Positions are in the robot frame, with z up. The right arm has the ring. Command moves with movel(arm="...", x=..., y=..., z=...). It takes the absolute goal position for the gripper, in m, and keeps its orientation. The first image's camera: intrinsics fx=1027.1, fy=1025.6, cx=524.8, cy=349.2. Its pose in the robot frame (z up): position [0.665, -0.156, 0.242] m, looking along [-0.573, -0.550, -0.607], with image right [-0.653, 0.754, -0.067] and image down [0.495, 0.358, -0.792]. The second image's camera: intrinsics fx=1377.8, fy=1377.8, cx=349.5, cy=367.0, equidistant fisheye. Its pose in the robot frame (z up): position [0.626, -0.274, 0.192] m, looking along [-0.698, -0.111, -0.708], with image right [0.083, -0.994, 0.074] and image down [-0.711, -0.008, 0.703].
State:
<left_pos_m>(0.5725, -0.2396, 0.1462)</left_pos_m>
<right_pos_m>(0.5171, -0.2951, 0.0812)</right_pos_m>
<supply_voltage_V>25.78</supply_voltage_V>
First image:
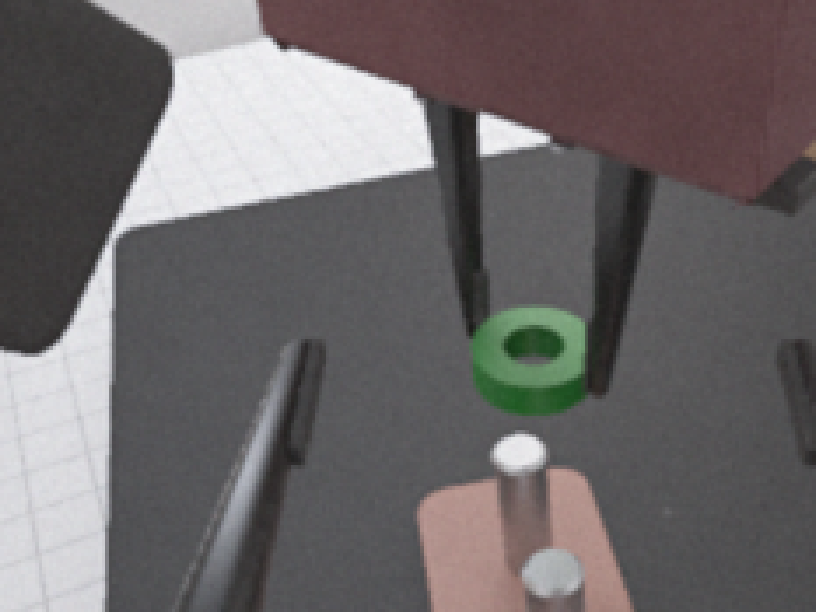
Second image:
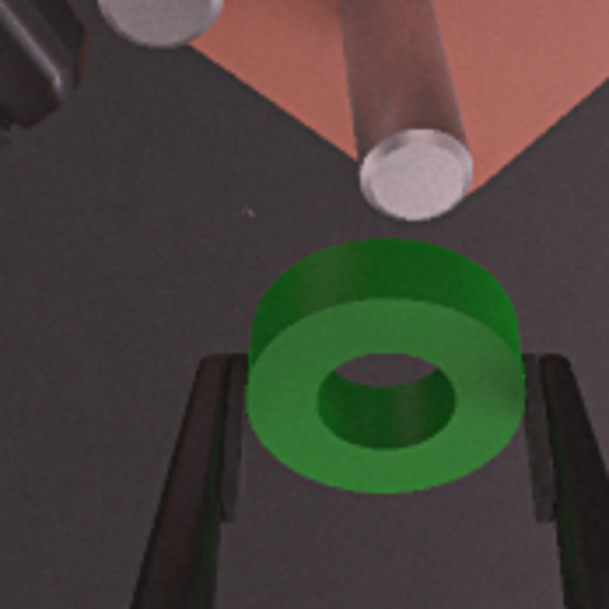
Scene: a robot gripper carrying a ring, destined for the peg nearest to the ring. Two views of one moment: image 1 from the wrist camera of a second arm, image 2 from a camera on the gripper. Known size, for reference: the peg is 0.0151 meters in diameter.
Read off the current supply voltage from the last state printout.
25.78 V
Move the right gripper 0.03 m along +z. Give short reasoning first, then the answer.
Now at (0.5171, -0.2951, 0.0812)
Move by (0.0000, 0.0000, 0.0300)
x: 0.5171 + 0.0000 = 0.5171
y: -0.2951 + 0.0000 = -0.2951
z: 0.0812 + 0.0300 = 0.1112
=> movel(arm="right", x=0.5171, y=-0.2951, z=0.1112)
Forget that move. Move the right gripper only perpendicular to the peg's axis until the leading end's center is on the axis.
movel(arm="right", x=0.5178, y=-0.3022, z=0.0812)
